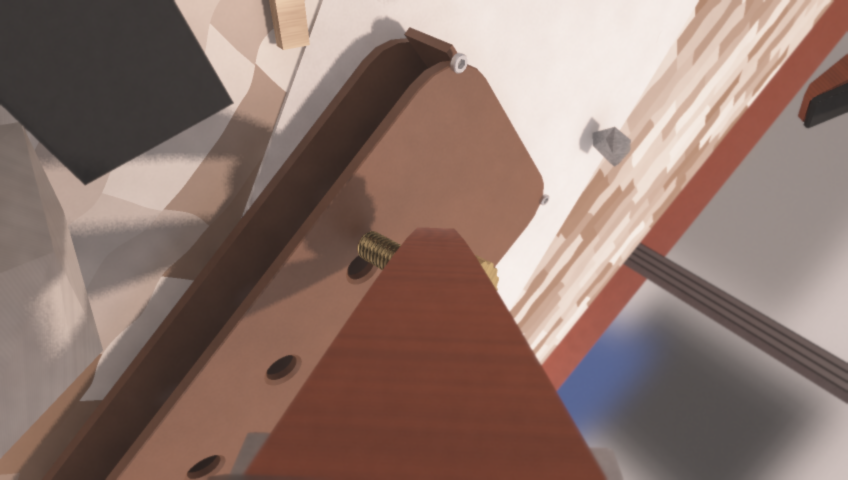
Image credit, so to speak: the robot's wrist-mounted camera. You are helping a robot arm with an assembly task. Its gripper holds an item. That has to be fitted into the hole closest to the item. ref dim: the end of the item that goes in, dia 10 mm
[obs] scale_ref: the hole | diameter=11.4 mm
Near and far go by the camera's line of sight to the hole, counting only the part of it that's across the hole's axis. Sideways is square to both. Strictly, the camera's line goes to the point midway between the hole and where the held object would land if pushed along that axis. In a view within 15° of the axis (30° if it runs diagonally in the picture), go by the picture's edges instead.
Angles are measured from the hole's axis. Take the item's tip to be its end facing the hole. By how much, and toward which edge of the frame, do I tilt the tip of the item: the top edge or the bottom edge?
10.0° toward the top edge
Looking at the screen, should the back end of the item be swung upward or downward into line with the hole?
downward
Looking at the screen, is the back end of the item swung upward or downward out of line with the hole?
upward
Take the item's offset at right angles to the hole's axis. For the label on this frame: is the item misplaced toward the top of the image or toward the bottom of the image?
Top
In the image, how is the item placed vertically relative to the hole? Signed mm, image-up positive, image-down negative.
+7 mm
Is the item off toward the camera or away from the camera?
toward the camera
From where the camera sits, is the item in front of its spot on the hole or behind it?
in front
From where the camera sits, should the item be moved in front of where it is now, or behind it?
behind
